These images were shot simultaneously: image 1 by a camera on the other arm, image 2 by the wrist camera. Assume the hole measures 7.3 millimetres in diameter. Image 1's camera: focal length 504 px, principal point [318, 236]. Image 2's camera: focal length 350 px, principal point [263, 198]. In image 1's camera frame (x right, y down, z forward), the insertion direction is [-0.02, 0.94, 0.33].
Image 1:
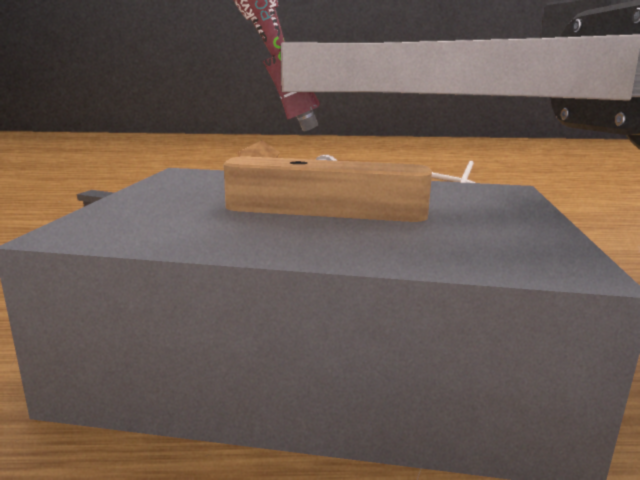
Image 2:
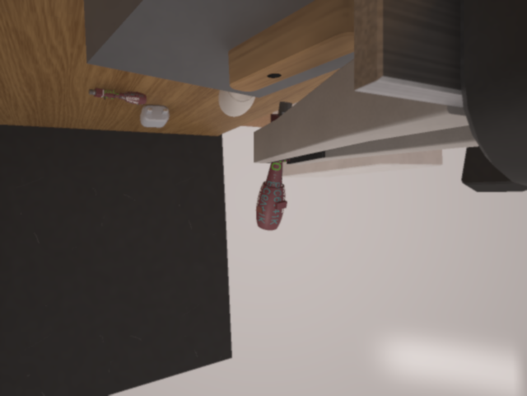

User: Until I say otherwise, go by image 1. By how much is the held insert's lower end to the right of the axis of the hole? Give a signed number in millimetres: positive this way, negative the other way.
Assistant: 4.6
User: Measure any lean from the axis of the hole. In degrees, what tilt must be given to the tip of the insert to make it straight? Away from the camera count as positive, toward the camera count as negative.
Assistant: -3°
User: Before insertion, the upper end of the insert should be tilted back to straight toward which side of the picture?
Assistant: Right
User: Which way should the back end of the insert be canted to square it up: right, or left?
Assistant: It should be canted right.
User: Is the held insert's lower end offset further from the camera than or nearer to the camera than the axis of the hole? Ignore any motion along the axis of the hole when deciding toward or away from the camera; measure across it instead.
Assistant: Nearer
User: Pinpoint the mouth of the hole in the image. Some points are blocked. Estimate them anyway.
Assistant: [298, 162]
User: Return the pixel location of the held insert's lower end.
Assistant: [310, 127]
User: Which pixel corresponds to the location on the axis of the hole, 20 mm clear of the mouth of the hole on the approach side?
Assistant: [298, 110]
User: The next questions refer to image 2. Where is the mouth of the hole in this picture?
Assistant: [274, 75]
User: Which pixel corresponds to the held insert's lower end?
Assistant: [286, 102]
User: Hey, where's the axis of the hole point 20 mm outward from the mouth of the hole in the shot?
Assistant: [275, 116]
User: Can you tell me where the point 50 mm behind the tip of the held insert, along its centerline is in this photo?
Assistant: [271, 196]
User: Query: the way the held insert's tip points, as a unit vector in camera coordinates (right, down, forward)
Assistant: [0.13, -0.92, -0.37]
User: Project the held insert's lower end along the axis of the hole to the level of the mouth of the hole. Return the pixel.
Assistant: [284, 73]
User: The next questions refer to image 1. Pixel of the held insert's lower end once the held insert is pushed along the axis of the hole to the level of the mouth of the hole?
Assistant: [310, 164]
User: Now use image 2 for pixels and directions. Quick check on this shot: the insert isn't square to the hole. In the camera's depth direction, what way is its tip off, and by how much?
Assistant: Toward the camera, 21°
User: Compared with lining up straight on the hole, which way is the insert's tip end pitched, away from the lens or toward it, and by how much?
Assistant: Toward the lens, 21°
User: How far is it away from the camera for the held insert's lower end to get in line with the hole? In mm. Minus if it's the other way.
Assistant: 1.9
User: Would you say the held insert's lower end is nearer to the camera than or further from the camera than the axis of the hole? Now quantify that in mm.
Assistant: Nearer, 1.9 mm
